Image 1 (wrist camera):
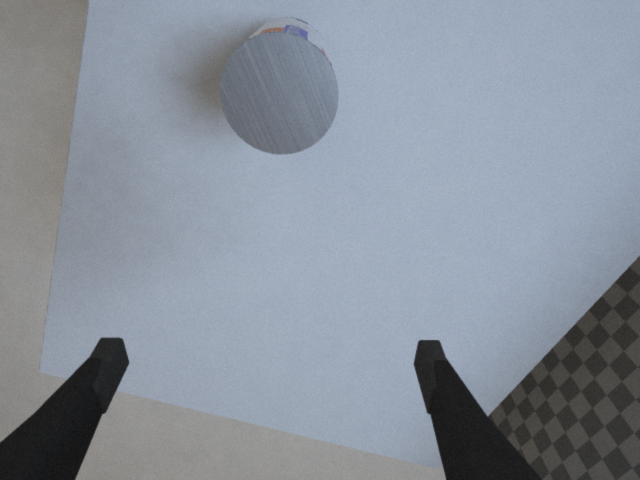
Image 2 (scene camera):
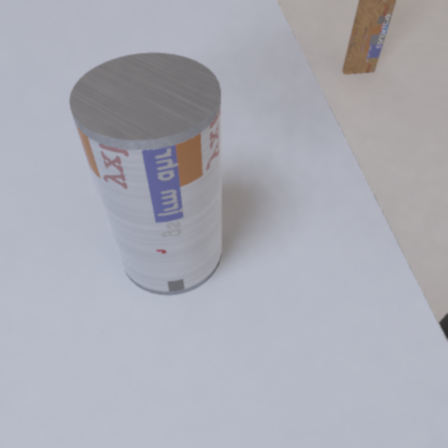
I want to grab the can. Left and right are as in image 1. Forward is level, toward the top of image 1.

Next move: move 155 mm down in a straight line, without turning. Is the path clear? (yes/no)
yes
